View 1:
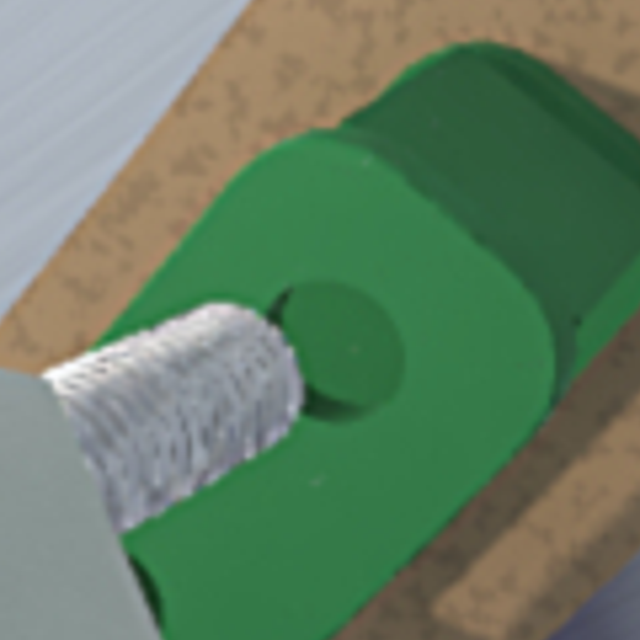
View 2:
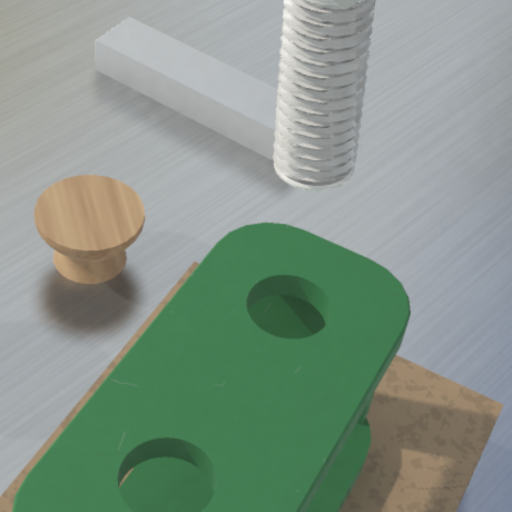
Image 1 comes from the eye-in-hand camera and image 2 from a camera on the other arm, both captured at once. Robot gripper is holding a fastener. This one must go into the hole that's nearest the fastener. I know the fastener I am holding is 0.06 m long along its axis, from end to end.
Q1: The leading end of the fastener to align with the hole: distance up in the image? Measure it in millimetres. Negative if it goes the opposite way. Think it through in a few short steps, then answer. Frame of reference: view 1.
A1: Tip at [230, 378], hole at [330, 352]
Gap along the axis ≈ 23.0 mm
Pushed straight in, it lands at [353, 285]
Its miss has a component of 70.4 px up in the image
Scale that way ≈ 11.05 px/mm
Offset = 70.4 / 11.05 = 6.4 mm
=> -6.4
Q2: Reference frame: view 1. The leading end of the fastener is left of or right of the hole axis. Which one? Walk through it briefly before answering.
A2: Tip at [230, 378], hole at [330, 352]
Gap along the axis ≈ 23.0 mm
Pushed straight in, it lands at [353, 285]
Its miss has a component of 21.4 px right
Scale that way ≈ 11.43 px/mm
Offset = 21.4 / 11.43 = 1.9 mm
=> right
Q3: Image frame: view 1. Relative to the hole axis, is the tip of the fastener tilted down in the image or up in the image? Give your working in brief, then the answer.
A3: Tip at [230, 378]
10 mm back along its center line: [159, 415]
If it were straight, that would be at [166, 425]
The difference has a component of 8.4 px up in the image
At about 12.96 px/mm, that's 8.4 / 12.96 = 0.6 mm
Its back end leans asin(0.6 / 10) = 3° that way, so its tip points down in the image
=> down
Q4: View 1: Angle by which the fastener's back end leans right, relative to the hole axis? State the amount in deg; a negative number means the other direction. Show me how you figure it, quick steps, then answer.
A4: Tip at [230, 378]
10 mm back along its center line: [159, 415]
If it were straight, that would be at [166, 425]
The difference has a component of 7.5 px left
At about 13.43 px/mm, that's 7.5 / 13.43 = 0.6 mm
Its back end leans asin(0.6 / 10) = 3° that way, so its tip points right
=> -3
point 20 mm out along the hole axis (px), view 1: [223, 437]
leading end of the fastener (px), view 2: [313, 167]
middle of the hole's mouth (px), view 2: [288, 306]
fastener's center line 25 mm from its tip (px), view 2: [328, 14]
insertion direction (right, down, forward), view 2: [-0.11, 0.69, 0.71]
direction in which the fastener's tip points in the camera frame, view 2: [-0.05, 0.74, 0.68]
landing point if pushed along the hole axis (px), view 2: [293, 275]
